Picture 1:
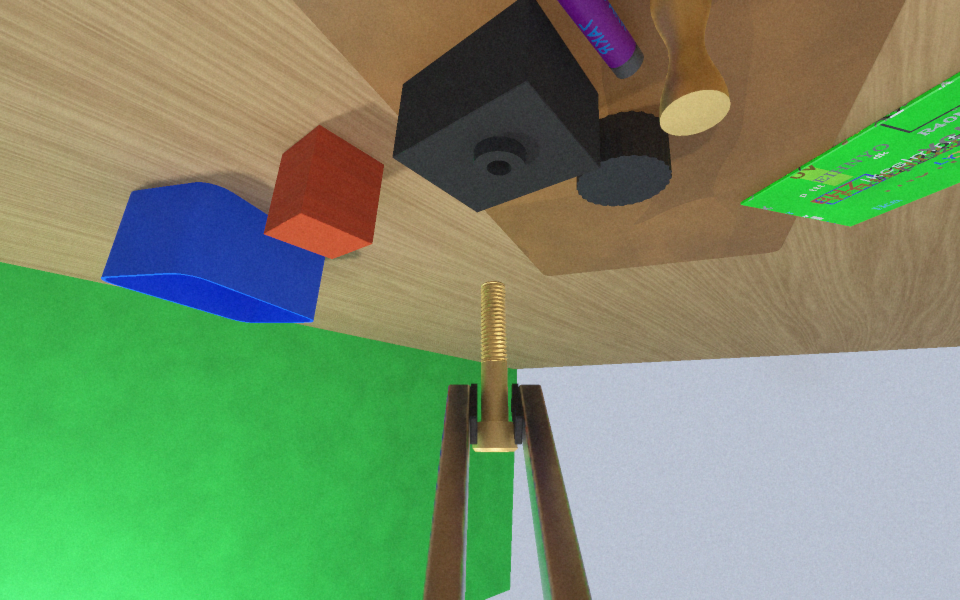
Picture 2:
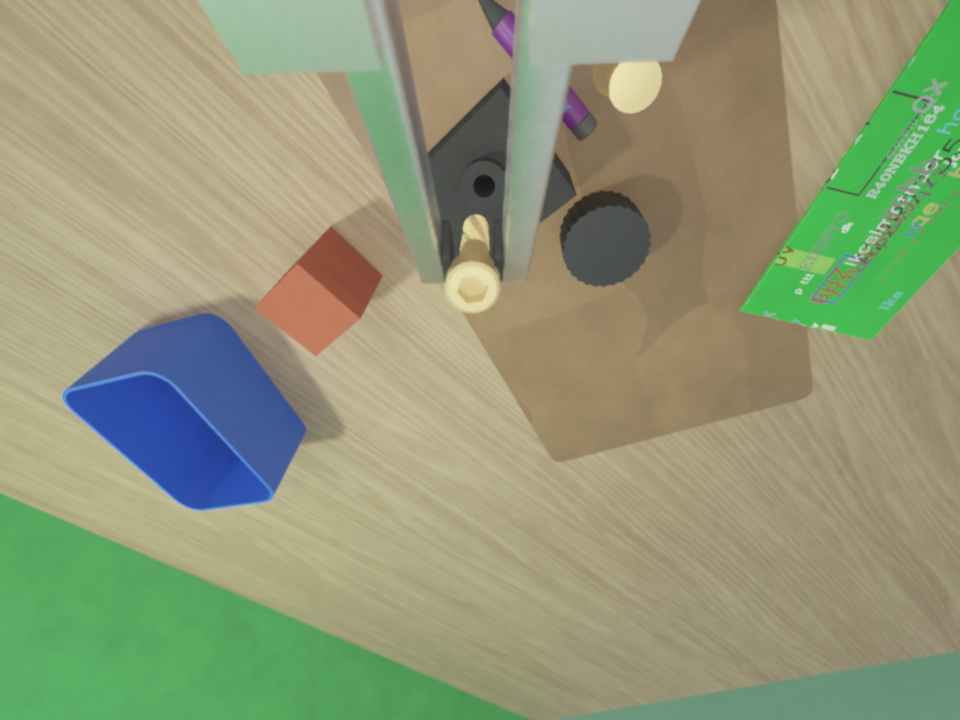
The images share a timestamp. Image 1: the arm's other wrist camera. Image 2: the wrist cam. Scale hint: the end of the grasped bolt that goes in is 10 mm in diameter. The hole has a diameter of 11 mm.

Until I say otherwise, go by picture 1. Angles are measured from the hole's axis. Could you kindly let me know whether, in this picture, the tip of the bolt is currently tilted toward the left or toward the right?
The tip is tilted toward the left.
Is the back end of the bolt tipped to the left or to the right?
right
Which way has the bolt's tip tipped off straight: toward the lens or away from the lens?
Away from the lens, by 5°.
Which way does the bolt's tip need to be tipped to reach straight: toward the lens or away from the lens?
Toward the lens, by 5°.
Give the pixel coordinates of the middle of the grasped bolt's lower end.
[493, 285]
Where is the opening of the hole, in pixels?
[499, 168]
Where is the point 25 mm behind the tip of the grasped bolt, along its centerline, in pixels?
[493, 346]
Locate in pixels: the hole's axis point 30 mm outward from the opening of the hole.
[495, 230]
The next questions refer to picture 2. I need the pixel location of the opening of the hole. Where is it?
[484, 186]
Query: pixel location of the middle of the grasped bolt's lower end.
[476, 226]
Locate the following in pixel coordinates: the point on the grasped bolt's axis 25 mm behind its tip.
[474, 247]
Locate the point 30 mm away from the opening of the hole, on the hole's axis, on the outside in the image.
[480, 206]
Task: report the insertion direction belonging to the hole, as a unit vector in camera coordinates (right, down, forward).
[0.08, -0.62, 0.78]
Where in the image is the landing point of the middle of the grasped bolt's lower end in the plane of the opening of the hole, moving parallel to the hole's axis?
[484, 185]
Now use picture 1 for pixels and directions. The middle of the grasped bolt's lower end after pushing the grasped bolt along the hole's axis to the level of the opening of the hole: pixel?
[499, 167]
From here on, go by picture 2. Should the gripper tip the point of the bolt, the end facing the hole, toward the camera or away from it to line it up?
Toward the camera
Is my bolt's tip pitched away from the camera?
Yes.
